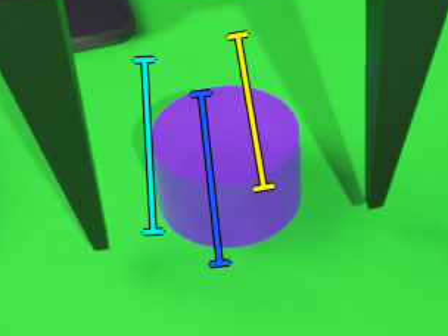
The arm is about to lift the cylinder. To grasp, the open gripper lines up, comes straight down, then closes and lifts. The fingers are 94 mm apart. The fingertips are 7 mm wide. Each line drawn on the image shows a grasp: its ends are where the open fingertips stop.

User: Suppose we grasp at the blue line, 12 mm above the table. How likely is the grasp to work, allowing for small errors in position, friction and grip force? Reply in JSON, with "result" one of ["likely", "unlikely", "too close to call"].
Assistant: {"result": "likely"}
